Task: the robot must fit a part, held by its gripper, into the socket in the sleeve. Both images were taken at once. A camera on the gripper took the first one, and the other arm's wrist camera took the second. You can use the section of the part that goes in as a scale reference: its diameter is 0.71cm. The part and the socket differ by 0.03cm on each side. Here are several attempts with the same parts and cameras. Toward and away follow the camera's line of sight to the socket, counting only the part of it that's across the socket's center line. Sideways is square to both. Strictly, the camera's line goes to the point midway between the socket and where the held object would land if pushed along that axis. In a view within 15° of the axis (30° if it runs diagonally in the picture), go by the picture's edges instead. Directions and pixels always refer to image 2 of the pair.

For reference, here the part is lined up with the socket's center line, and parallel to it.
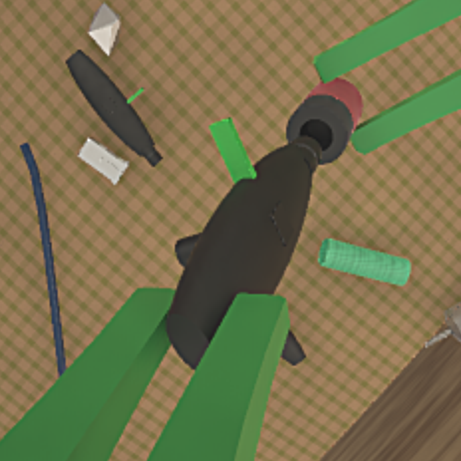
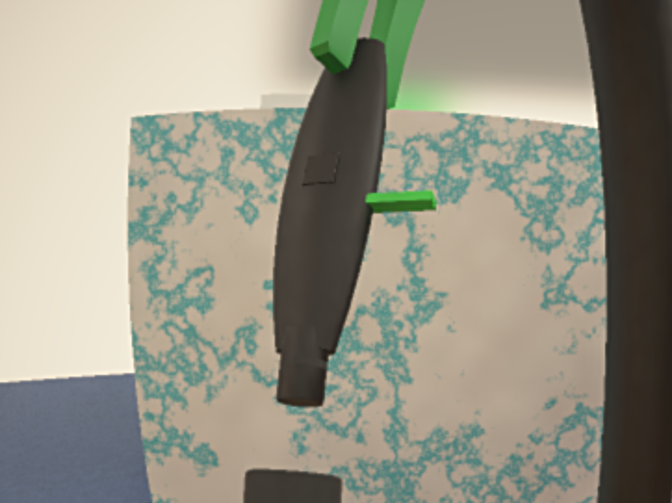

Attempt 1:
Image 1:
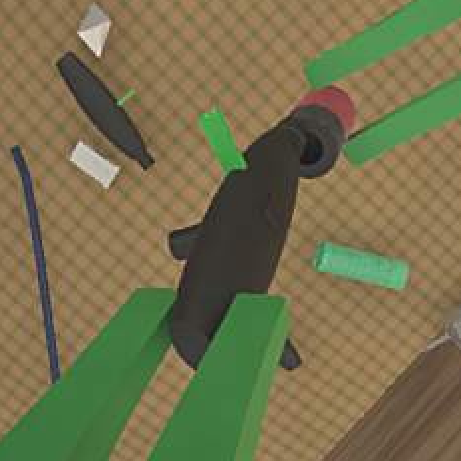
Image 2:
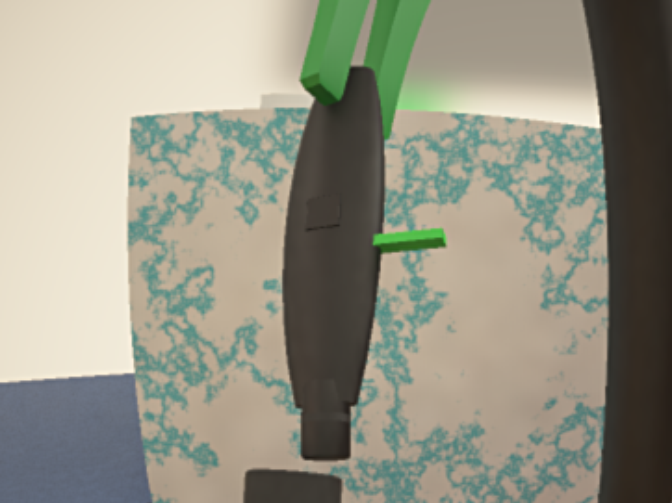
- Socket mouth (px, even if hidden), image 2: (293,474)

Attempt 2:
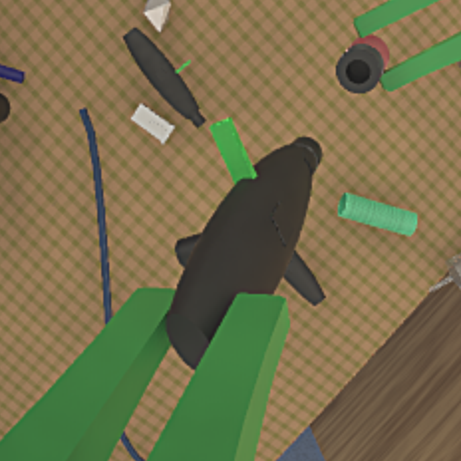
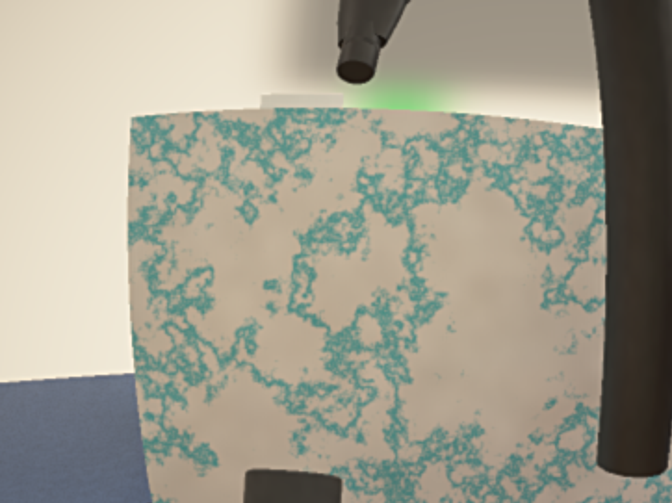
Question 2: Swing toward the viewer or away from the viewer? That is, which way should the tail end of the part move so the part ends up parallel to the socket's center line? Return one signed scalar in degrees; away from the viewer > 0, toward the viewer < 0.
0.0
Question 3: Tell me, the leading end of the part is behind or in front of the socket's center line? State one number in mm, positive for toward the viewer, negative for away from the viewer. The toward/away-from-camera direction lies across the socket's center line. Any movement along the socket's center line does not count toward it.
0.0
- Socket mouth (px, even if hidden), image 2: (293,474)

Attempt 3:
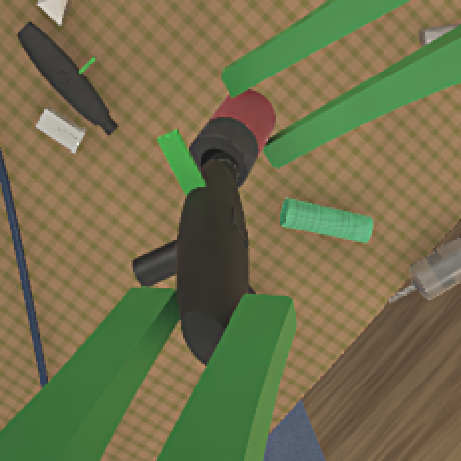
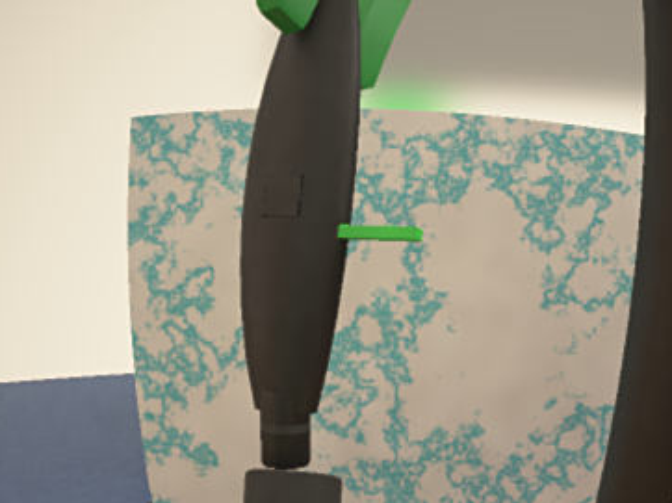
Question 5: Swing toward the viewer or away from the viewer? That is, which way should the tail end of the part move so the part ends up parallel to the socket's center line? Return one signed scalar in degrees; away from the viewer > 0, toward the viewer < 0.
20.0
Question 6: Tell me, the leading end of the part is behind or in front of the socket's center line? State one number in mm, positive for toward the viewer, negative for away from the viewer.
1.2
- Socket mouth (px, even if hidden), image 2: (293,474)

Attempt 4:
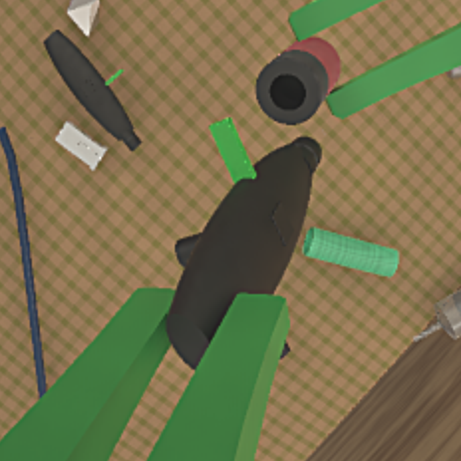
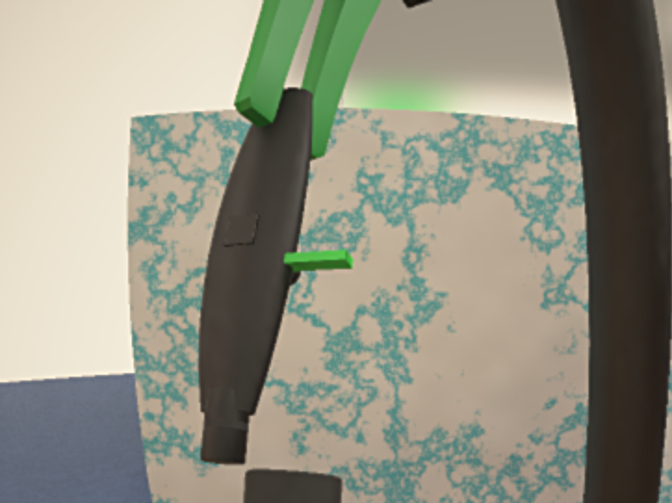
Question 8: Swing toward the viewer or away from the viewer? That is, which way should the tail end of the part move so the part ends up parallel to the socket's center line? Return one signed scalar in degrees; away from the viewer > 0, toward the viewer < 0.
-0.6
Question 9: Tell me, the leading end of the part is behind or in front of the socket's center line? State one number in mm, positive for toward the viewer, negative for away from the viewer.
-6.8
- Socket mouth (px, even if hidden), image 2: (293,474)

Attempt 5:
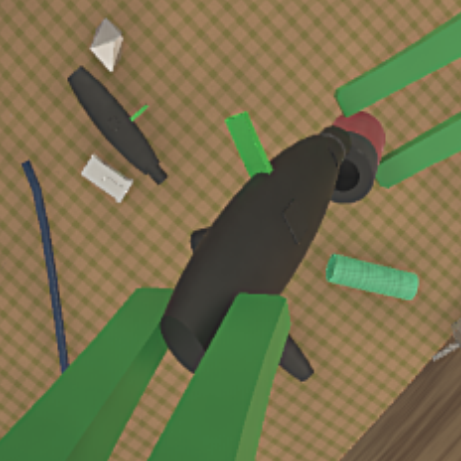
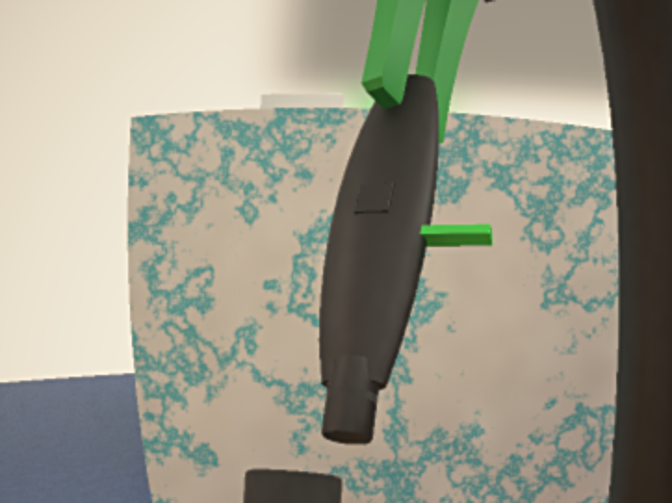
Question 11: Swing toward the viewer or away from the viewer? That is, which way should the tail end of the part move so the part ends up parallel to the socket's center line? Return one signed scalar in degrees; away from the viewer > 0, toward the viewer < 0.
-6.9
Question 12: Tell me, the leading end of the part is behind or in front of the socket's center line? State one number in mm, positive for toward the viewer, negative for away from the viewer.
6.3
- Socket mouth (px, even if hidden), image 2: (293,474)
